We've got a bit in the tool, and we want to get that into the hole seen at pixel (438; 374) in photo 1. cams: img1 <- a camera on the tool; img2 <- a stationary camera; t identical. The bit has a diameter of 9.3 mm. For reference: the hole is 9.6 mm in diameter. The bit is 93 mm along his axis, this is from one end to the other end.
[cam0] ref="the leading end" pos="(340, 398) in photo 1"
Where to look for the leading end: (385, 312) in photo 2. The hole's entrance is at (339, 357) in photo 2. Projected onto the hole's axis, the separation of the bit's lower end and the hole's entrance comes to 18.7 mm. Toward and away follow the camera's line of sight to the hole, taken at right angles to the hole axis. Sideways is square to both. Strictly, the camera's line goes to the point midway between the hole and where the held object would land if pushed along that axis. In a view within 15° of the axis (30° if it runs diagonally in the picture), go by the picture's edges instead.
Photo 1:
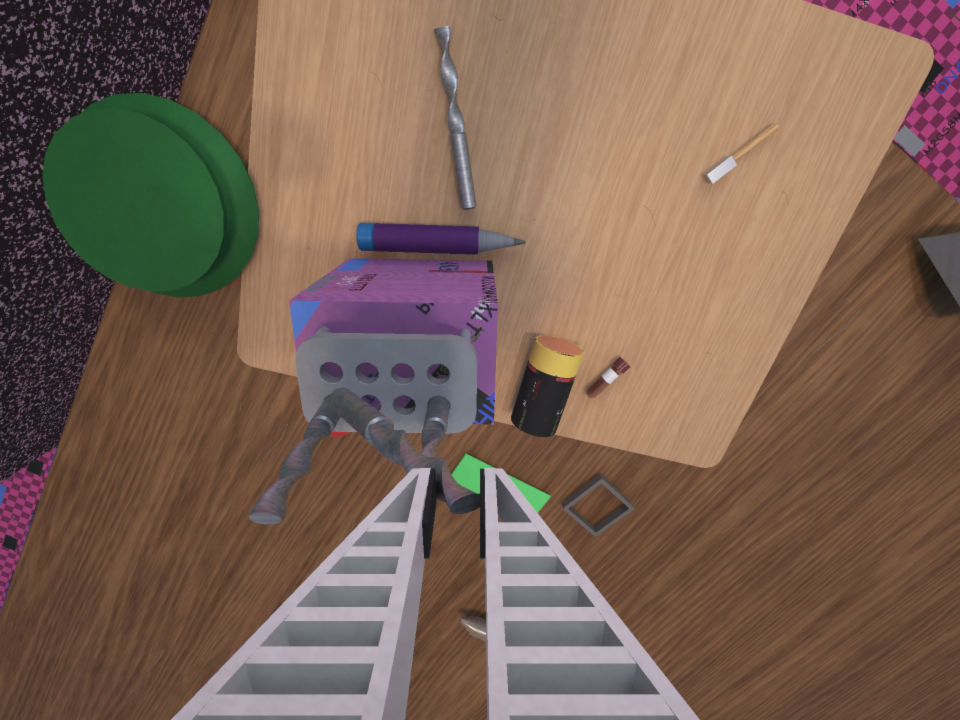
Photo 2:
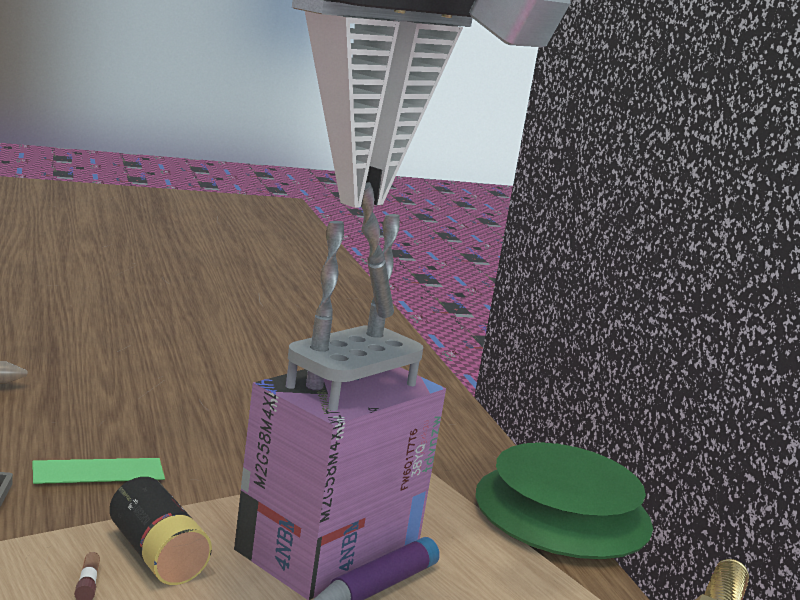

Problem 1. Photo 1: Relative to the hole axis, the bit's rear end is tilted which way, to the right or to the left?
right
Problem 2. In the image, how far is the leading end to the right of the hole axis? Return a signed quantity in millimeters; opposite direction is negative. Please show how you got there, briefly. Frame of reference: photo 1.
Leading end at (340, 398), hole at (438, 374)
Gap along the axis ≈ 18.7 mm
Pushed straight in, it lands at (352, 378)
Its miss has a component of 77.9 px to the left
Scale that way ≈ 2.44 px/mm
Offset = 77.9 / 2.44 = 31.9 mm
Answer: -31.9
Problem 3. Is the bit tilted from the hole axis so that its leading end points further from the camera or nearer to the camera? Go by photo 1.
further
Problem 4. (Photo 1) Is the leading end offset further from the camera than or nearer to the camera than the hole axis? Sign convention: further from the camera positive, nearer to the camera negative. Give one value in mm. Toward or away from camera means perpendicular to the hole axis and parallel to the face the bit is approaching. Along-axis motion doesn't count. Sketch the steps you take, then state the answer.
Photo 1: leading end at (340, 398), hole at (438, 374)
Photo 2: leading end at (385, 312), hole at (339, 357)
Let g be the gap along the axis, d the offset away from photo 1's camera, and s the offset to the right in photo 1
s ≈ -31.9 mm
In photo 1 it looks 16.1 mm out along the axis: 0.42 g + 0.89 d + 0.18 s = 16.1
In photo 2 it looks 27.6 mm out along the axis: 0.93 g + 0.32 d - 0.16 s = 27.6
Solving: g = 18.8 mm, d = 15.7 mm
Answer: 15.7
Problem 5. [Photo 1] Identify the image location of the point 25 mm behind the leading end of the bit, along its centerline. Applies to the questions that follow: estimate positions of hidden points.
(362, 417)
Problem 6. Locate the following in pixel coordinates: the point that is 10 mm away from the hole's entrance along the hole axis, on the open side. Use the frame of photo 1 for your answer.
(436, 385)
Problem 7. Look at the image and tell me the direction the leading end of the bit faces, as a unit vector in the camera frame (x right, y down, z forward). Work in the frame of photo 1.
[-0.54, -0.17, 0.82]
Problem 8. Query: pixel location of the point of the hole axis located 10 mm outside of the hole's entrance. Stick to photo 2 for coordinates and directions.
(341, 339)
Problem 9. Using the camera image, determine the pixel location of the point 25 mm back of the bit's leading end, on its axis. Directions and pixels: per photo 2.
(380, 282)
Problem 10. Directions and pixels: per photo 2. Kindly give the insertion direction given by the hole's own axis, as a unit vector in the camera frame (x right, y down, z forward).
[-0.14, 0.94, 0.30]
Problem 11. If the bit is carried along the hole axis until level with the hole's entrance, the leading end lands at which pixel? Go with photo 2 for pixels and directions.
(380, 344)
